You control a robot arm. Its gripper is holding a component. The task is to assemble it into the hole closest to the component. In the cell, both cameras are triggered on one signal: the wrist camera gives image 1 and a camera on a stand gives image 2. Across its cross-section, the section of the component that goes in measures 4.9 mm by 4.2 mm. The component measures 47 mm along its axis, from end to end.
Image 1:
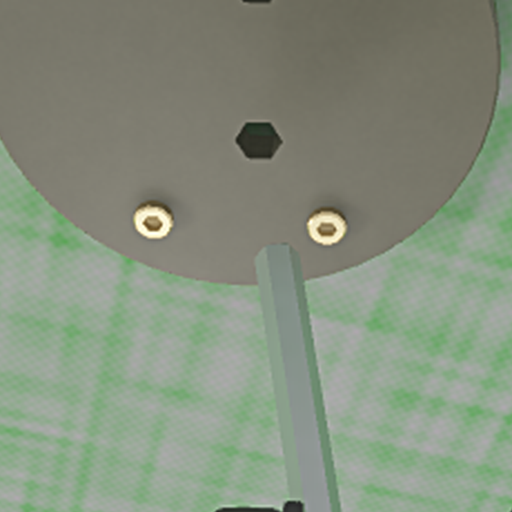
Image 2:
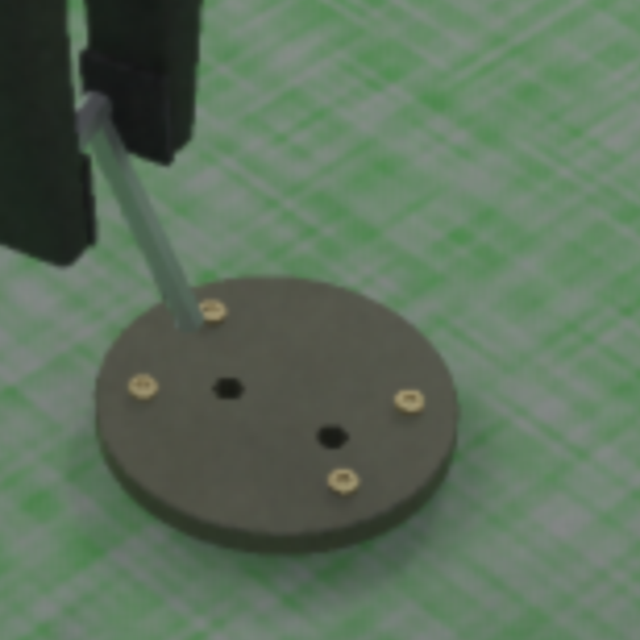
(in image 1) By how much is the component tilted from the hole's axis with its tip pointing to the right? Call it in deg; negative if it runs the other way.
-12
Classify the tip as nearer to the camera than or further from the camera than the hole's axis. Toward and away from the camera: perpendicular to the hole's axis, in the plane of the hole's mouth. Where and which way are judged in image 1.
Further
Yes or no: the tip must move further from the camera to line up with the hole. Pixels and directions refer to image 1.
No
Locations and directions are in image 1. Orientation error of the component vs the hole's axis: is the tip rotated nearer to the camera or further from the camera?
Nearer
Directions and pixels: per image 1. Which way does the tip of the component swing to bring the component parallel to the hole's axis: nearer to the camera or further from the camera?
Further
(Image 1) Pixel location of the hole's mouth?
[258, 140]
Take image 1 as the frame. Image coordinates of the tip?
[276, 253]
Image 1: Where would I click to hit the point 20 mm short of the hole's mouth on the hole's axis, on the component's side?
[246, 253]
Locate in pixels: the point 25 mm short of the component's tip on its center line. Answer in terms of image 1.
[308, 460]
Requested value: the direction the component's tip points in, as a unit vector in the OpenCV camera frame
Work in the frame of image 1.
[-0.14, -0.91, 0.40]
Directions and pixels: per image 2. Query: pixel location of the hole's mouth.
[228, 388]
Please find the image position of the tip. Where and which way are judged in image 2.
[191, 323]
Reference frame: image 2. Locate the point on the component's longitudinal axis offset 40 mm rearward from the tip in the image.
[101, 136]
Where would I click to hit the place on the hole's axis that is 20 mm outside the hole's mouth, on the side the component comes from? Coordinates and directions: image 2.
[230, 294]
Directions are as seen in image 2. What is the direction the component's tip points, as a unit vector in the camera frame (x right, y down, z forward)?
[0.38, 0.78, 0.50]
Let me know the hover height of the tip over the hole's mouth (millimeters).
13.1 mm
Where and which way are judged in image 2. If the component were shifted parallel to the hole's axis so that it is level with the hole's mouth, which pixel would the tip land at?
[190, 385]
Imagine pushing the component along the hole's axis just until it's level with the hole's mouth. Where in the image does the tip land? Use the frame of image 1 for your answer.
[282, 181]
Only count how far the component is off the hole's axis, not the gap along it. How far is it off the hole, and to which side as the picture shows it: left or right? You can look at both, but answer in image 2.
5.9 mm to the left
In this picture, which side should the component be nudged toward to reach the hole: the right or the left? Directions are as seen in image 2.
It should be nudged toward the right.
